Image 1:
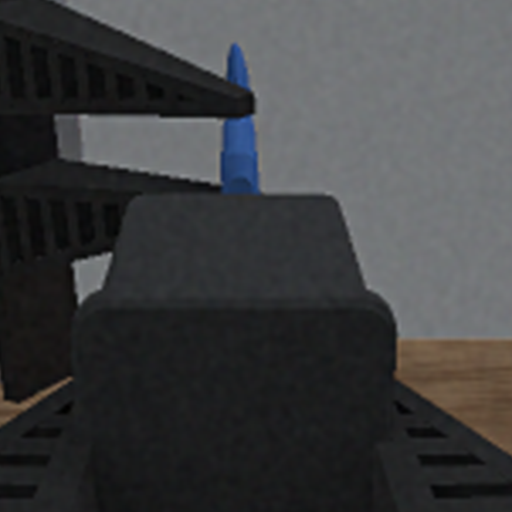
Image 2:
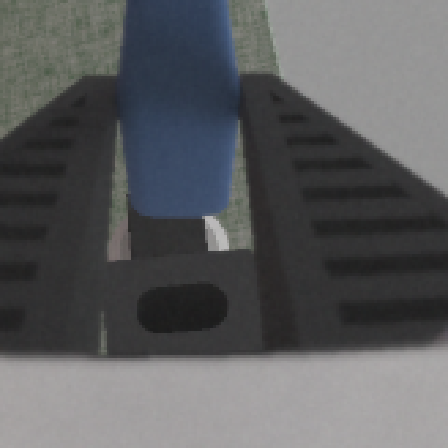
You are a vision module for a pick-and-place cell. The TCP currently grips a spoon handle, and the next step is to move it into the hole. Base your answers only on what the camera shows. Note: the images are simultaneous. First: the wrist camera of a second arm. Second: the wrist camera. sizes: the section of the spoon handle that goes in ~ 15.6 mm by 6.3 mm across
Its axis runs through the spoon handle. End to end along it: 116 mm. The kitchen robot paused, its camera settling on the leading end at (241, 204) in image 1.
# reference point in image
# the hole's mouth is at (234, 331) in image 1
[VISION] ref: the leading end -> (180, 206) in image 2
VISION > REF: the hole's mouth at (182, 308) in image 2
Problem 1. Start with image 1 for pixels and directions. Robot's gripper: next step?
Twist the spoon handle 5° anticlockwise, as seen from its rear end. Then slide it straight in.
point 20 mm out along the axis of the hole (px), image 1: (234, 277)
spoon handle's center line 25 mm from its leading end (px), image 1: (240, 168)
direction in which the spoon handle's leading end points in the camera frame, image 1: [0.00, 0.34, -0.94]
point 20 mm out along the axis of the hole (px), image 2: (181, 281)
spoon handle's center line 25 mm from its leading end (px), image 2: (179, 139)
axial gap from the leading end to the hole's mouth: 57.3 mm
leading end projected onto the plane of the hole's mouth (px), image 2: (181, 302)
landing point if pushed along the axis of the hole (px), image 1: (244, 331)
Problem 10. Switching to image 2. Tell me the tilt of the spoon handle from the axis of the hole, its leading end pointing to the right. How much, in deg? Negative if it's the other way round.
0
